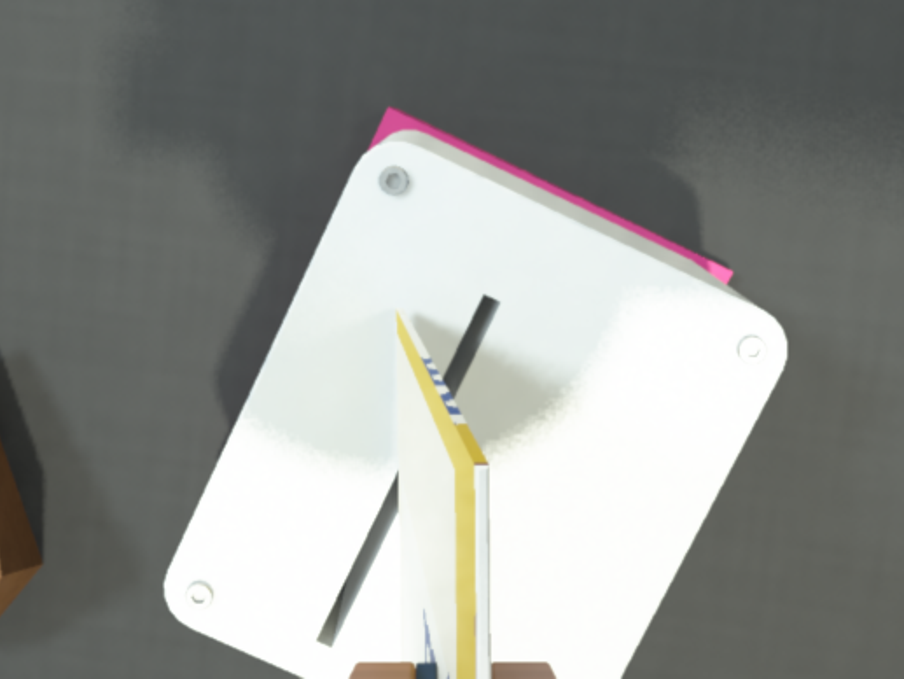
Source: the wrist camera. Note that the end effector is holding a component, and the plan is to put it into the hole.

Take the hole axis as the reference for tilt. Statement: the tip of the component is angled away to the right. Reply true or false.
false
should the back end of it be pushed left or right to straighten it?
left
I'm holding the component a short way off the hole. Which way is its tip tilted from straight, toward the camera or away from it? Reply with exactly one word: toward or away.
away
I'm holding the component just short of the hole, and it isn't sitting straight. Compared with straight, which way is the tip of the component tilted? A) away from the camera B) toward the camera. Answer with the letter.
A
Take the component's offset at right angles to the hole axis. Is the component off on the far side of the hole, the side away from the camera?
Yes
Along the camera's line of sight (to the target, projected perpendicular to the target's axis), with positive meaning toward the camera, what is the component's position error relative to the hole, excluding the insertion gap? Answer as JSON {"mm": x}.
{"mm": -2.6}
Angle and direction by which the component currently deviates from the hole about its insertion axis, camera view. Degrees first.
26° counterclockwise
